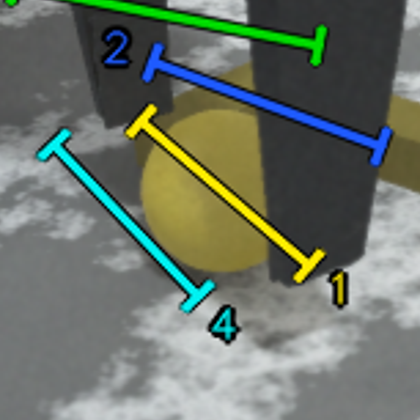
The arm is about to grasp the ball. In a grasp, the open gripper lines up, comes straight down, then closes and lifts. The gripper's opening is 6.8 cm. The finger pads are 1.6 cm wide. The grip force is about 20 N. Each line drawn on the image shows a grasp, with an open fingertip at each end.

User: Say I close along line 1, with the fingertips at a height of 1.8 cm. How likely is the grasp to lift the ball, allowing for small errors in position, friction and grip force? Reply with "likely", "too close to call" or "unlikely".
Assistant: likely
